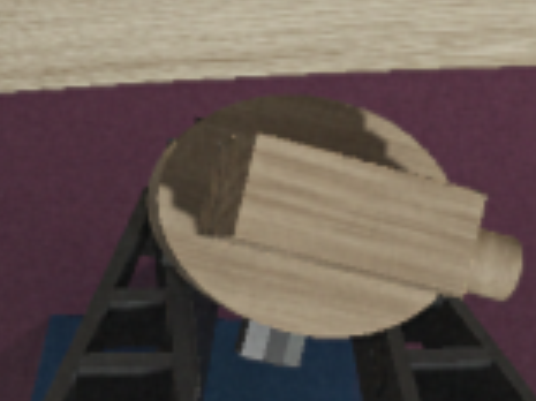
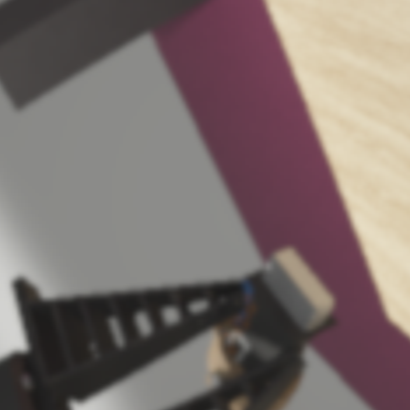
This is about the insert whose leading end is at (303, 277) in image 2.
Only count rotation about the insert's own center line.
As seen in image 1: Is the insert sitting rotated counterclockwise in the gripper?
No

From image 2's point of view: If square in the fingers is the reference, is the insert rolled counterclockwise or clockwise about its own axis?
Counterclockwise

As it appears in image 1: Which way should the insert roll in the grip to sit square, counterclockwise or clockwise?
Counterclockwise
